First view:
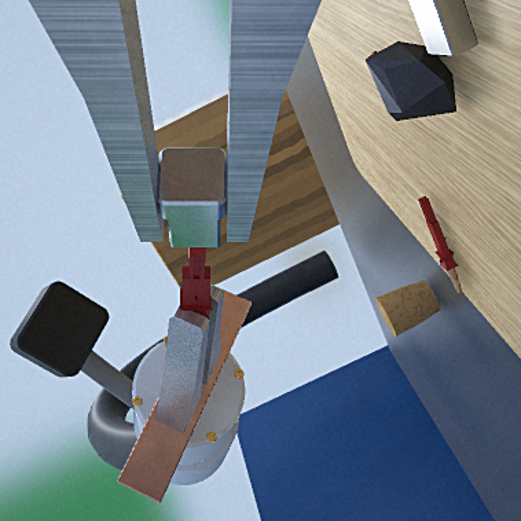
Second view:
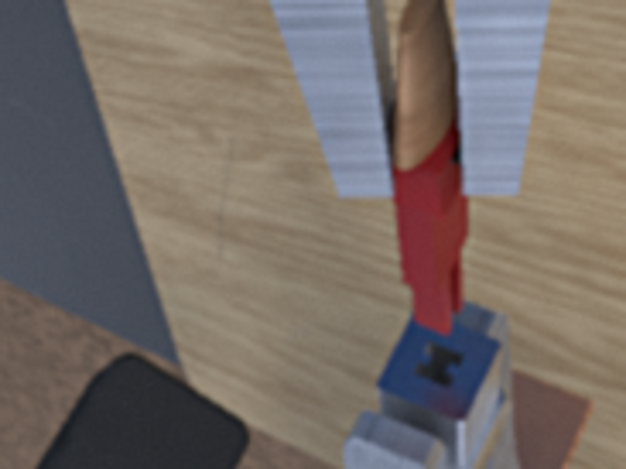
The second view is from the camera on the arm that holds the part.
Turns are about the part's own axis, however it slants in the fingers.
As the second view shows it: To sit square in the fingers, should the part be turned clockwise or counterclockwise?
counterclockwise

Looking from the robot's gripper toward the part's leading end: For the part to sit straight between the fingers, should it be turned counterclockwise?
yes
